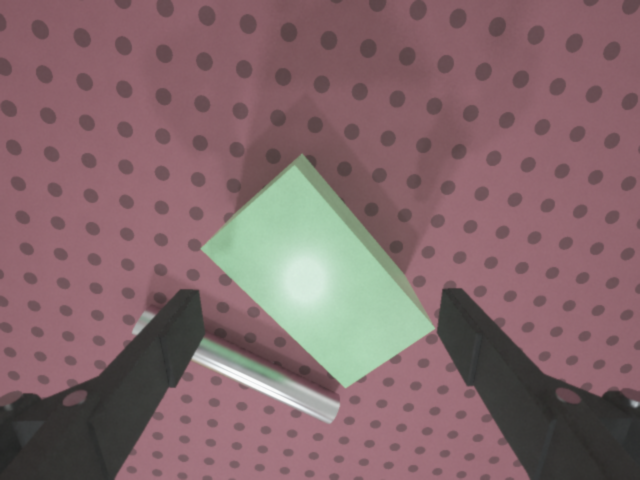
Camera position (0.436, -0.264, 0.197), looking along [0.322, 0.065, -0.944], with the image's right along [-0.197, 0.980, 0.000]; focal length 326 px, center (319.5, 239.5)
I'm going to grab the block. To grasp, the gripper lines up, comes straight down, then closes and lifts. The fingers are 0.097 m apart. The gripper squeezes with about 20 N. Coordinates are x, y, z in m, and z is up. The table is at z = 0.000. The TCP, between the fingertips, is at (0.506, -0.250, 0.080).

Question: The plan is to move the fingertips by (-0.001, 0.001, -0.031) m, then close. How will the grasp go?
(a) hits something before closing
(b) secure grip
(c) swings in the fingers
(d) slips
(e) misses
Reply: b
